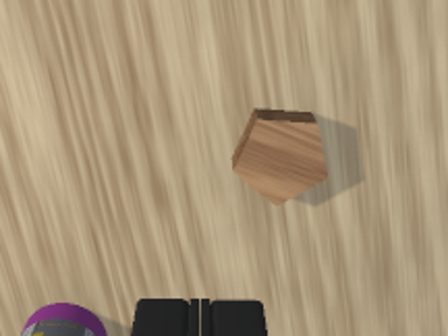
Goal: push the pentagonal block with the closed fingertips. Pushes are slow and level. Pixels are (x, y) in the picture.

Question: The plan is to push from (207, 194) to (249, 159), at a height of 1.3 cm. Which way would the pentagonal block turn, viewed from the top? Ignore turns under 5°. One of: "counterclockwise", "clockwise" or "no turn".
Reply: clockwise
